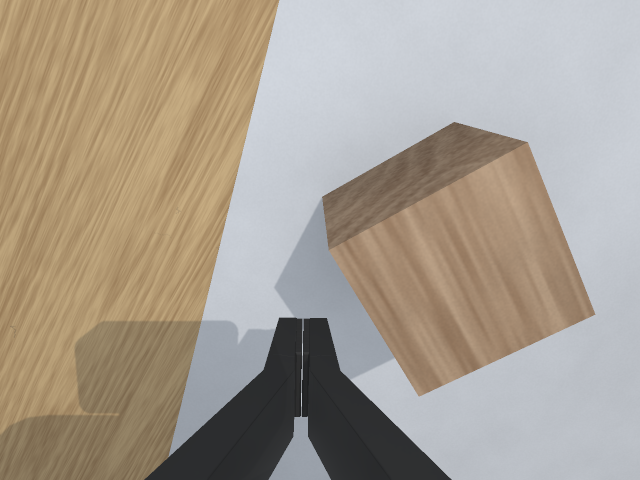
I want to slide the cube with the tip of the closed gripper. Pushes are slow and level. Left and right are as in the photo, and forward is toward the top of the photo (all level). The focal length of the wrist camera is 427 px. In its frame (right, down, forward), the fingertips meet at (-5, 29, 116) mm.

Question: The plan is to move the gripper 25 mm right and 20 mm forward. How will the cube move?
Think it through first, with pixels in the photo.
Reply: The push goes from (302, 348) to (397, 279).
In the photo, it goes mostly right.
The center of mass is at (438, 246). Projected to the push's height, it's at (457, 270).
The push's line passes above the center of mass.
Pushing right, above the center of mass, turns it clockwise.
Answer: It slides, and turns clockwise by about 20° (seen from above).
